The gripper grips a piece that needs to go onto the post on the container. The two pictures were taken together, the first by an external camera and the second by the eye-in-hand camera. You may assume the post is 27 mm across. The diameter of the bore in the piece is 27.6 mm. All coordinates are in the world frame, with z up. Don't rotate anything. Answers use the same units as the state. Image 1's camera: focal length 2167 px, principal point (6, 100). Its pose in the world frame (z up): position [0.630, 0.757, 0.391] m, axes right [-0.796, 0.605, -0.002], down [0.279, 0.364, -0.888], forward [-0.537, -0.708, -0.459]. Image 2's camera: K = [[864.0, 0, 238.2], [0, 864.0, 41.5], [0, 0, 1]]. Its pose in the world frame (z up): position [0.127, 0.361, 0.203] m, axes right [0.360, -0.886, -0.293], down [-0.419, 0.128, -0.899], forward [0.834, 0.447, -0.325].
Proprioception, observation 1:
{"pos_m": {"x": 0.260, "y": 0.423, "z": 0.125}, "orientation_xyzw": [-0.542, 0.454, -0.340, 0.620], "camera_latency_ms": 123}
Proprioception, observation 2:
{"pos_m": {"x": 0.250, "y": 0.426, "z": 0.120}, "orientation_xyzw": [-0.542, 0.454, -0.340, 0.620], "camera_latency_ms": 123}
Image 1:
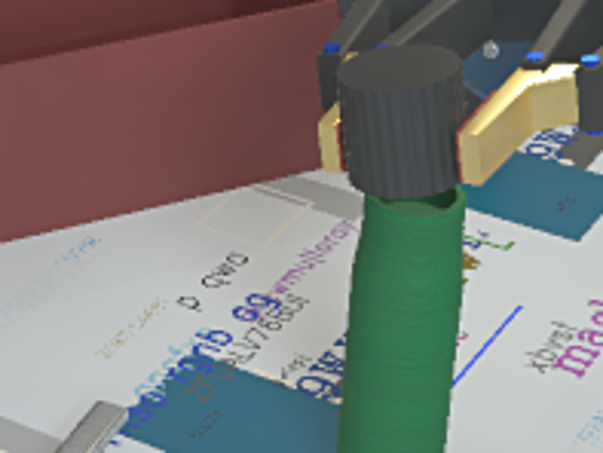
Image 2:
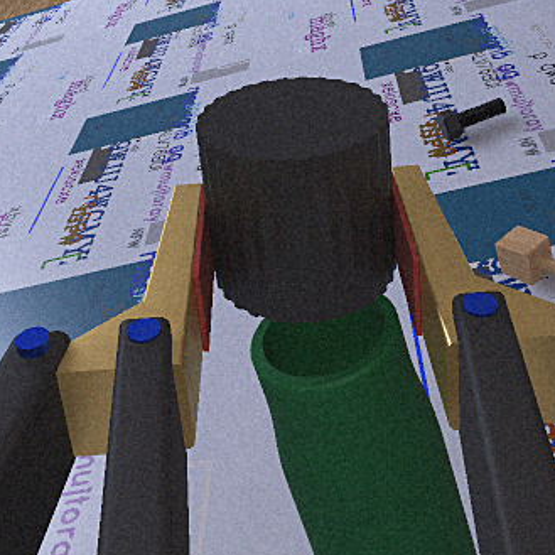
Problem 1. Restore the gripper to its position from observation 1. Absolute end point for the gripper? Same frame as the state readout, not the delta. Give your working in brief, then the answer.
Now at {"x": 0.250, "y": 0.426, "z": 0.120}
Move by {"x": 0.010, "y": -0.003, "z": 0.005}
x: 0.250 + 0.010 = 0.260
y: 0.426 - 0.003 = 0.423
z: 0.120 + 0.005 = 0.125
=> {"x": 0.260, "y": 0.423, "z": 0.125}
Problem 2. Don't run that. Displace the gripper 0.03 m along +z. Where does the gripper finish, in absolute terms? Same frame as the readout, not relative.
{"x": 0.250, "y": 0.426, "z": 0.150}
